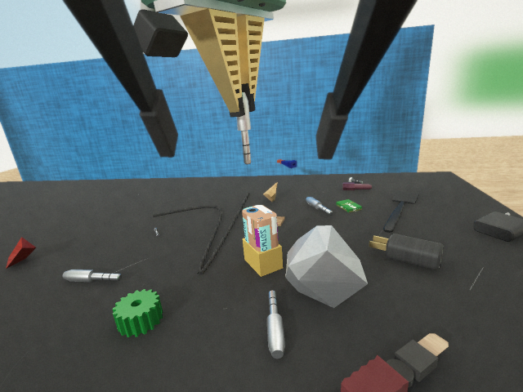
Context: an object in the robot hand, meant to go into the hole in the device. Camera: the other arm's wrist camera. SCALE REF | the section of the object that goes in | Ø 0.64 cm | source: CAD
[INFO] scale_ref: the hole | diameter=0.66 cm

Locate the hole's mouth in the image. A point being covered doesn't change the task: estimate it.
[252, 210]
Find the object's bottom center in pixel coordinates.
[247, 163]
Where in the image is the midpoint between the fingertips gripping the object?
[243, 113]
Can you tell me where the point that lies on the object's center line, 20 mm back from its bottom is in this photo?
[245, 141]
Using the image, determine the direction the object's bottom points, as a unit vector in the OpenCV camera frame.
[0.08, 0.93, 0.34]
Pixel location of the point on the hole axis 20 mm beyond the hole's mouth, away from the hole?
[250, 190]
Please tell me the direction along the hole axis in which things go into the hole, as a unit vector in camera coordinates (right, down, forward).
[0.07, 0.93, 0.35]
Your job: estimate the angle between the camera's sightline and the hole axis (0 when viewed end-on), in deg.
67
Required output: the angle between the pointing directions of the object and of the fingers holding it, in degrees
5
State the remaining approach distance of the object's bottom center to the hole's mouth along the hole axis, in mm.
46 mm
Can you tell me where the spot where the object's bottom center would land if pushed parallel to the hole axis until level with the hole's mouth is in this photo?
[252, 210]
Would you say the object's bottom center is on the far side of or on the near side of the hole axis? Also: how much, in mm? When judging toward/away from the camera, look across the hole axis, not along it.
Unclear from this view: probably between 7 mm to the near side and 4 mm to the far side. I'd look again from closer, or from another side.
